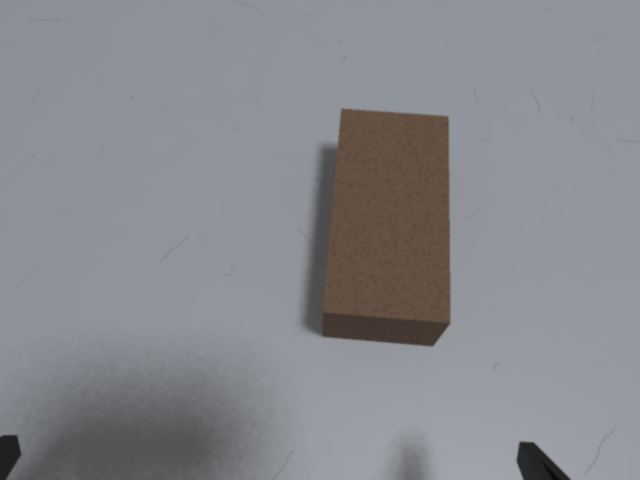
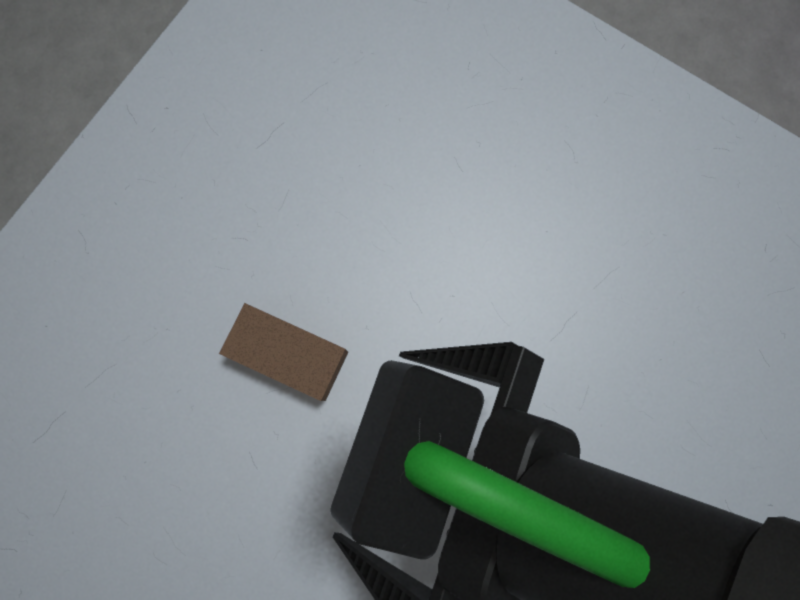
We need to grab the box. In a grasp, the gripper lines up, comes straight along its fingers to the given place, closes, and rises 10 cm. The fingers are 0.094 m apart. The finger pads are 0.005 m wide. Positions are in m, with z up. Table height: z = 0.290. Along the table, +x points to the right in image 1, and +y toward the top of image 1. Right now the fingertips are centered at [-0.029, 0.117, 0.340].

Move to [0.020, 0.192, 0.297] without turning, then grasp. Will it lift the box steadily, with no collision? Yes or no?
Yes

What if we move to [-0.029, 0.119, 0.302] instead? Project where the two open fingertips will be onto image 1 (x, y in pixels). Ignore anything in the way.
[95, 450] and [468, 455]

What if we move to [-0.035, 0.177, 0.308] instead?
[101, 232] and [429, 235]

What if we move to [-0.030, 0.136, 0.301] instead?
[105, 382] and [458, 387]

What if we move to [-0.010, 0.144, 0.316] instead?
[168, 336] and [545, 341]

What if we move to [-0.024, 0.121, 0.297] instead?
[124, 443] and [483, 448]

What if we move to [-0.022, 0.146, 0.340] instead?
[82, 298] and [529, 303]
